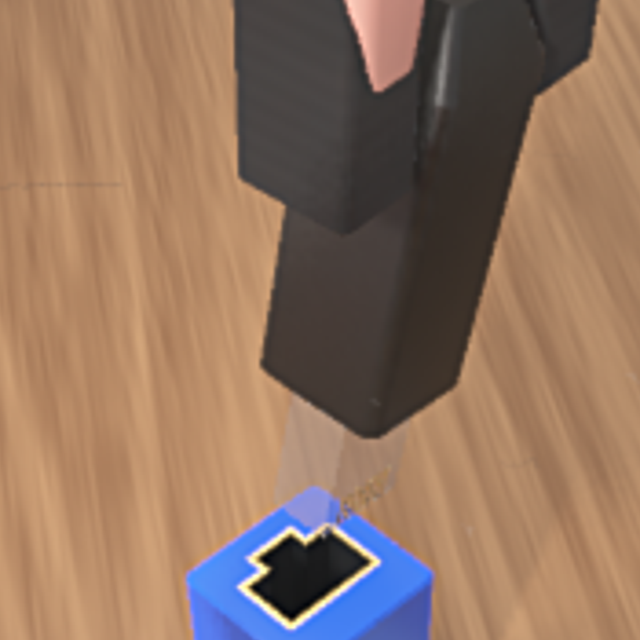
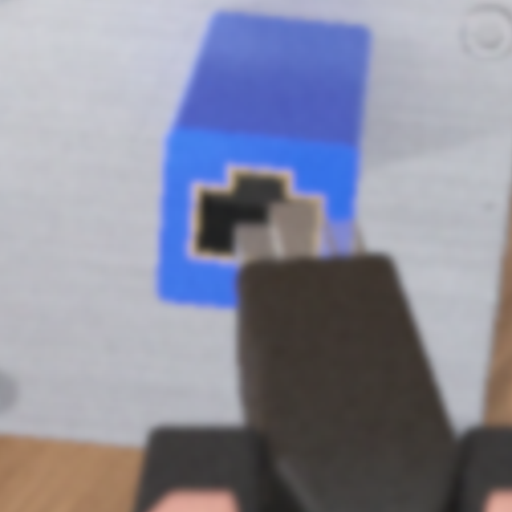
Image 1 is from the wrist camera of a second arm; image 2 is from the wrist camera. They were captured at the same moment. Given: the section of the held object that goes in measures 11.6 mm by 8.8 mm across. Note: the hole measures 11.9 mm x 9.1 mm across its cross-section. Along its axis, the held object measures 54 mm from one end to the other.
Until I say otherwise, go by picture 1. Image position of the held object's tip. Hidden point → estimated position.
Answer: [333, 495]
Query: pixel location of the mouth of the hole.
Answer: [309, 574]
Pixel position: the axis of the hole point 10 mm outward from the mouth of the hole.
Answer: [307, 508]
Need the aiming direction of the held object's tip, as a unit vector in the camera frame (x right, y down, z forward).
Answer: [-0.17, 0.63, 0.76]
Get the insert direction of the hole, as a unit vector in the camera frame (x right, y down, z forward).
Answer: [0.00, 0.57, 0.82]
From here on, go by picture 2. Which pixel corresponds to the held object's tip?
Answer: [296, 253]
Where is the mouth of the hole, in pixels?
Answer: [256, 227]
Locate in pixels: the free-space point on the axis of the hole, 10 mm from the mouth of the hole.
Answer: [247, 264]
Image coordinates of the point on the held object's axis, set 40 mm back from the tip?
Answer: [353, 471]
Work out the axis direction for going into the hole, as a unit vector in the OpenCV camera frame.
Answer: [0.03, -0.42, 0.91]
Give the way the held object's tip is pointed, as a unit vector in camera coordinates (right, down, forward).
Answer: [-0.14, -0.49, 0.86]
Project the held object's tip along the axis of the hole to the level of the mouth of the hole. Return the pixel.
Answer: [301, 223]
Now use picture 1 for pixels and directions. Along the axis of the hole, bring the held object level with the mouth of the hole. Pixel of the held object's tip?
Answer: [334, 547]
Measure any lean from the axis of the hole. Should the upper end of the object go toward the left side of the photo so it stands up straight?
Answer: Yes
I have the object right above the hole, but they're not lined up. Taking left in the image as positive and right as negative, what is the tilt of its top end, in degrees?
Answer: -10°
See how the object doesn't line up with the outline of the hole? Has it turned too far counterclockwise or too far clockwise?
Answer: counterclockwise
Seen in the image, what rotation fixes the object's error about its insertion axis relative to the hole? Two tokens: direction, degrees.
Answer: clockwise 5
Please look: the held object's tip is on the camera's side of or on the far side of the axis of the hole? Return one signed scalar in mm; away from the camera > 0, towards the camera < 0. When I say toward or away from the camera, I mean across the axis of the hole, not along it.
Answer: 4
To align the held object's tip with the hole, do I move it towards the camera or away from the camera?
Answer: towards
